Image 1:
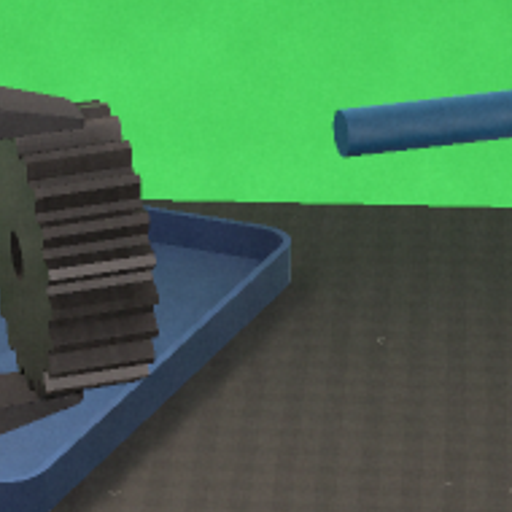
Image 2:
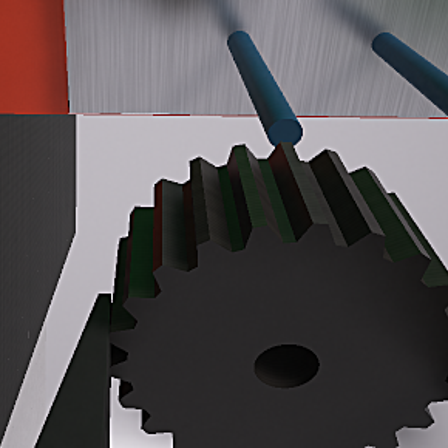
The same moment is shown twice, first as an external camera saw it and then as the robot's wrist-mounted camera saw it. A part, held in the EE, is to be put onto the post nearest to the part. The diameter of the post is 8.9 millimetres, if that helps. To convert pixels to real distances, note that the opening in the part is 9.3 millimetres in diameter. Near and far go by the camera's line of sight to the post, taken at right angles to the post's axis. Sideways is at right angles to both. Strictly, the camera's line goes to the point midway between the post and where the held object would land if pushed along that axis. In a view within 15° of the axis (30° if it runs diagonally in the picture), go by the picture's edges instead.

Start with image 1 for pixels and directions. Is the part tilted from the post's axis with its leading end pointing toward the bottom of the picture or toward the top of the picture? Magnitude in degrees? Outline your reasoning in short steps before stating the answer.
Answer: Leading end at [118, 240]
10 mm back along its center line: [65, 248]
If it were straight, that would be at [65, 246]
The difference has a component of 1.7 px toward the bottom of the picture
At about 5.49 px/mm, that's 1.7 / 5.49 = 0.3 mm
Its tail end leans asin(0.3 / 10) = 2° that way, so its leading end points toward the top of the picture
Final answer: 2 deg up
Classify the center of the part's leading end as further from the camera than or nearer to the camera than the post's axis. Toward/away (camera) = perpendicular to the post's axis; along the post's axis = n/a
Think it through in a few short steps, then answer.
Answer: Image 1: leading end at [118, 240], post at [341, 133]
Image 2: leading end at [262, 266], post at [285, 134]
Let g be the gap along the axis, d the offset away from image 1's camera, and s the offset downward in image 1
s ≈ 14.6 mm
In image 1 it looks 42.2 mm out along the axis: 0.95 g + 0.31 d = 42.2
In image 2 it looks 19.5 mm out along the axis: 0.56 g - 0.82 d - 0.1 s = 19.5
Solving: g = 43.1 mm, d = 3.9 mm
Final answer: Further
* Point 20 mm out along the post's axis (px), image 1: [236, 145]
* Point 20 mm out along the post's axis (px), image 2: [308, 180]
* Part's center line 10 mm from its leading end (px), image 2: [273, 313]
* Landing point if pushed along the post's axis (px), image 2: [225, 140]
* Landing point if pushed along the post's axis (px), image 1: [344, 212]
